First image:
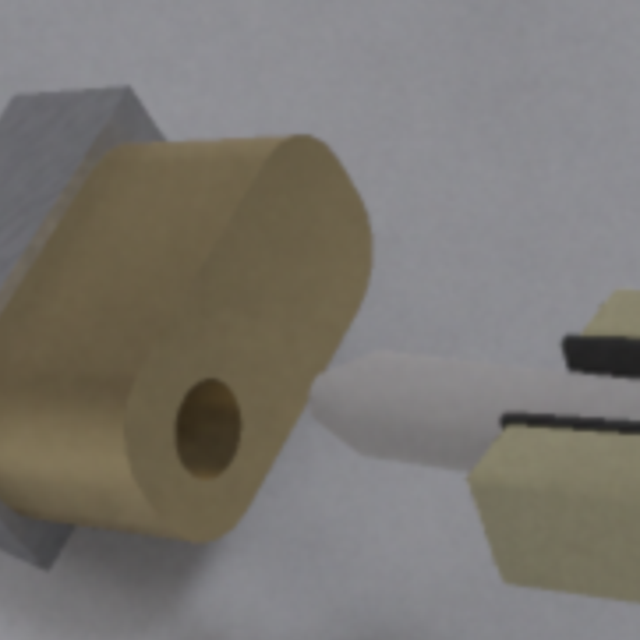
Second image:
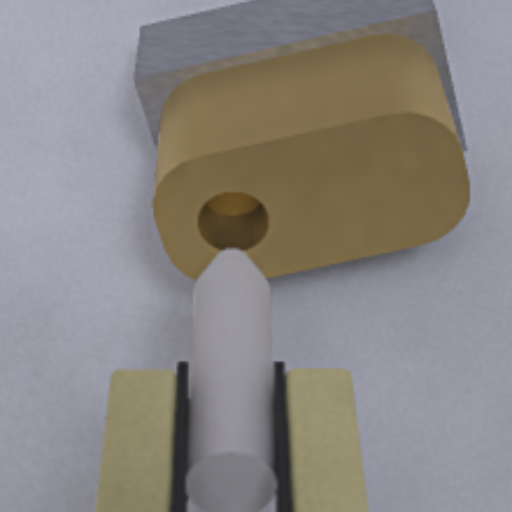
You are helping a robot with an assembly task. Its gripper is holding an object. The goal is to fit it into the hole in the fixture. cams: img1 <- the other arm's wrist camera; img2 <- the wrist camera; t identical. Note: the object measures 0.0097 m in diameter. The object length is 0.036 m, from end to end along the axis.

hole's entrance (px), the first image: (208, 429)
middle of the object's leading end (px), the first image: (323, 397)
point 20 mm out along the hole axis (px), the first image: (366, 443)
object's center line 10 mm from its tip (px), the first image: (412, 409)
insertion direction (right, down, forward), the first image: [-0.74, -0.16, 0.66]
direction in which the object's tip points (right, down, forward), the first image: [-0.75, -0.21, 0.62]
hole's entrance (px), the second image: (233, 222)
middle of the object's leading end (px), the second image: (232, 263)
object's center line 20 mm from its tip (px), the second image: (231, 374)
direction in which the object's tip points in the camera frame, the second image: [0.00, -0.45, 0.90]
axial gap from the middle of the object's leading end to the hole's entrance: 17.2 mm
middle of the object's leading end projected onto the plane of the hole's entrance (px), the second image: (231, 190)
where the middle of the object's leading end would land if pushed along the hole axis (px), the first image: (188, 388)
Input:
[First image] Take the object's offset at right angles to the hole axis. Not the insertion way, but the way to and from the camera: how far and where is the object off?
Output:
3.6 mm too close to the camera
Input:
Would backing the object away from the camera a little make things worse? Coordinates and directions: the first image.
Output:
No
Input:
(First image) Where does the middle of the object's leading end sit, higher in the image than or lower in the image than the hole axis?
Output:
higher
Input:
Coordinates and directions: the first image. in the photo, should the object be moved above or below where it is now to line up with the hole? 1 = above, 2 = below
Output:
2
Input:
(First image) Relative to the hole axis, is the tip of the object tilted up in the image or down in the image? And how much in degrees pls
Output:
3 degrees up
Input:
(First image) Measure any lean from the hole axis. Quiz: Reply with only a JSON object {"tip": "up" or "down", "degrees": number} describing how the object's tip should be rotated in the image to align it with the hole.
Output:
{"tip": "down", "degrees": 3}
